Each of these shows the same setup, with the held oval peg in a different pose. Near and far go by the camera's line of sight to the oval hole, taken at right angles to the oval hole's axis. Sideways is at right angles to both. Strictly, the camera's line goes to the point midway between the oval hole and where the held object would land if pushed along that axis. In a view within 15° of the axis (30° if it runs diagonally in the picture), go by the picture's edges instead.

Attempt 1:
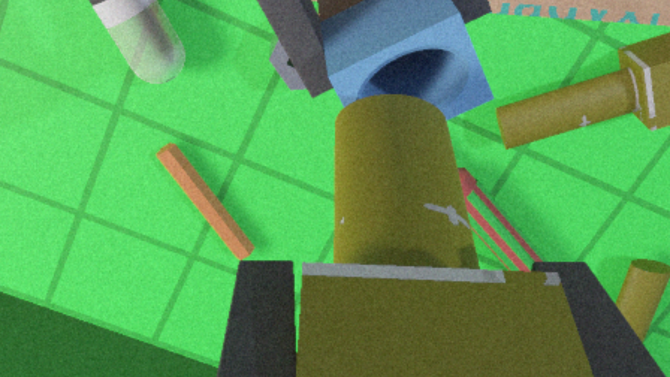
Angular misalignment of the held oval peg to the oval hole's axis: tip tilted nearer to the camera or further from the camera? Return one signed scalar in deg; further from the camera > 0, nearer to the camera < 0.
-3.5
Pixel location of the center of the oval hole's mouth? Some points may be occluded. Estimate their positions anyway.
(412, 87)
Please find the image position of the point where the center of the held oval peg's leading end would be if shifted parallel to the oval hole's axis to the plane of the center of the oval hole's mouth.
(384, 102)

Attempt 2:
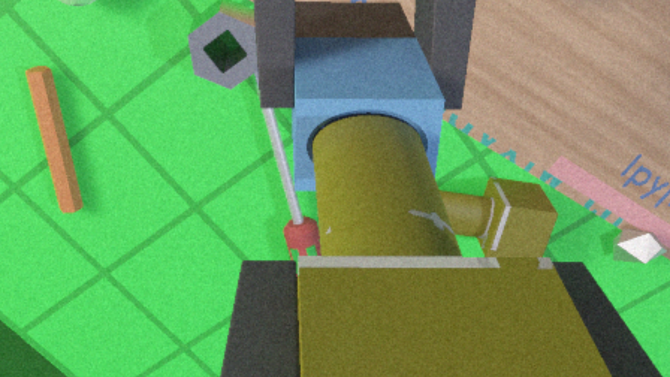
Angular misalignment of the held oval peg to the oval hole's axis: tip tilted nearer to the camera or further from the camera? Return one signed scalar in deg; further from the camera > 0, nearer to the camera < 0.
0.0
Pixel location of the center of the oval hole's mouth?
(367, 146)
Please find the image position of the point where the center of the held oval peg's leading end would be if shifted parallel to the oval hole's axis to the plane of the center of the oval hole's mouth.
(367, 146)

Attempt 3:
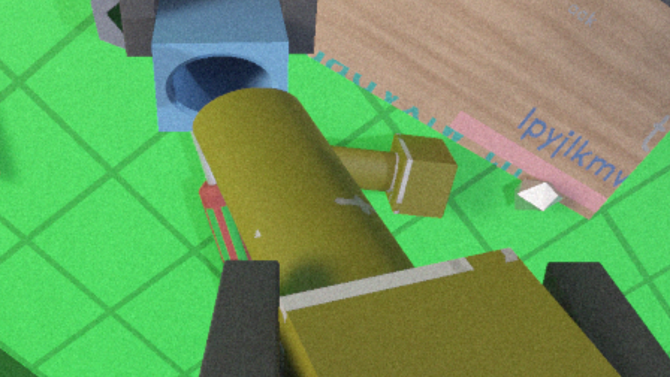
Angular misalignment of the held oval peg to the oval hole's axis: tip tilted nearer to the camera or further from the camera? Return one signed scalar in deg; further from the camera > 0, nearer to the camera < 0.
-6.5
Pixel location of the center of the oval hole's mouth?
(221, 88)
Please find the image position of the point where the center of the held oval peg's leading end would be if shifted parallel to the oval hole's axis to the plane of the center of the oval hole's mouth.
(244, 72)
